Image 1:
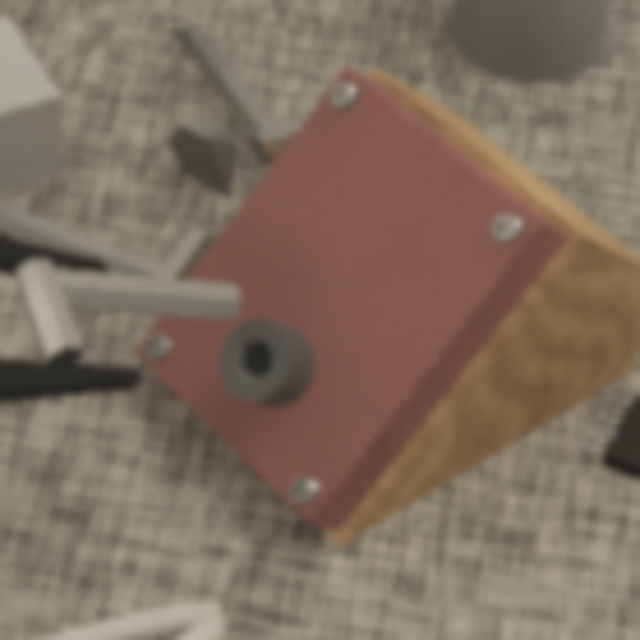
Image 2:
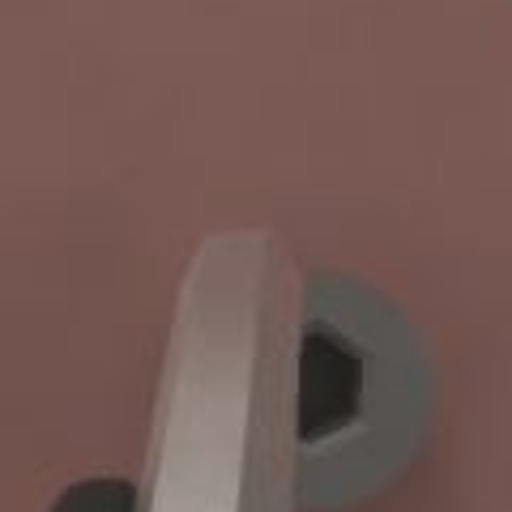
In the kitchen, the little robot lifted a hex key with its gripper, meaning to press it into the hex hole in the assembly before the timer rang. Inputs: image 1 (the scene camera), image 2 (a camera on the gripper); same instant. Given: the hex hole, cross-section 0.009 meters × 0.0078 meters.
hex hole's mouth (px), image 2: (313,388)
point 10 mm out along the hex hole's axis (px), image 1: (231,351)
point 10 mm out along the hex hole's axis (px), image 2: (319,396)
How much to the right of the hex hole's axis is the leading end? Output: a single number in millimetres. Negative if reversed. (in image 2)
-6
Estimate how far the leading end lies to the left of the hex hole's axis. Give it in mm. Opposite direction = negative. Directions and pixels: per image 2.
6
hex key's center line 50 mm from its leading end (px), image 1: (46,288)
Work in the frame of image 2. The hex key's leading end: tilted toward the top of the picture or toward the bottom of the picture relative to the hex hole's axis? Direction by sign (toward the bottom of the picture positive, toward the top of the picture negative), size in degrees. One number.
-20
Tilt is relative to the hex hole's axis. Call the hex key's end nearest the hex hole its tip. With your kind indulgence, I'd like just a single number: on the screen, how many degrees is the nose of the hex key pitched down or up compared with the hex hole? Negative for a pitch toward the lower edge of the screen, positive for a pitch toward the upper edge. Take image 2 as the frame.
+20°
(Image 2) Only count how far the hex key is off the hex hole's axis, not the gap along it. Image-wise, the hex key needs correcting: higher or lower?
Lower
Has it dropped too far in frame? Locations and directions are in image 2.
No
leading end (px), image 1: (231,303)
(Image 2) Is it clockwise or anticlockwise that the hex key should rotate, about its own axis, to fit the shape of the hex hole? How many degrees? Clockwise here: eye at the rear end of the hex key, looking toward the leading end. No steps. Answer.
anticlockwise, 19°
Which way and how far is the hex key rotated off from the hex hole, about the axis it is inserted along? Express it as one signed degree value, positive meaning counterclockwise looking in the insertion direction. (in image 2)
-19°
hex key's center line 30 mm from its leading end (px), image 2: (217,465)
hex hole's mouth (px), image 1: (254,359)
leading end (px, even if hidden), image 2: (242,279)
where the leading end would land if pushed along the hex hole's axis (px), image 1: (277,319)
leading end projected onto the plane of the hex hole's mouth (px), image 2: (239,277)
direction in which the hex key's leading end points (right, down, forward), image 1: [0.83, 0.06, 0.56]
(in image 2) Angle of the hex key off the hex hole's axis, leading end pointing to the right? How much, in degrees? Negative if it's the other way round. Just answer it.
3
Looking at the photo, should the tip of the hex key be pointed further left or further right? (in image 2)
It should be pointed further left.
